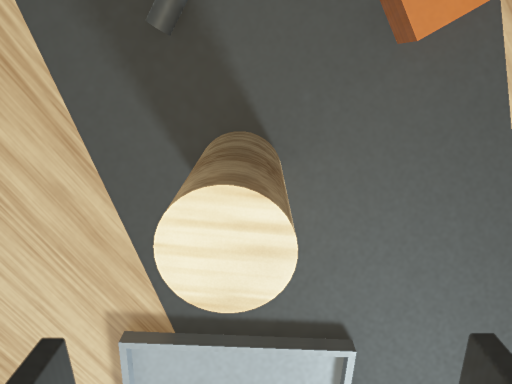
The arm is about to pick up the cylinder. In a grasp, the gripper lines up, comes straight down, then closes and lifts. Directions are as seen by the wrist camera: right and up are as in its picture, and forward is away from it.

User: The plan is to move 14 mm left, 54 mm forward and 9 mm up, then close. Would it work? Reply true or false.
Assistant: false

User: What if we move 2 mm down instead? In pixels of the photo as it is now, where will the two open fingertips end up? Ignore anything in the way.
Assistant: (72, 369) and (462, 366)

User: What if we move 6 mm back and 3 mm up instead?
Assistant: (58, 364) and (478, 360)
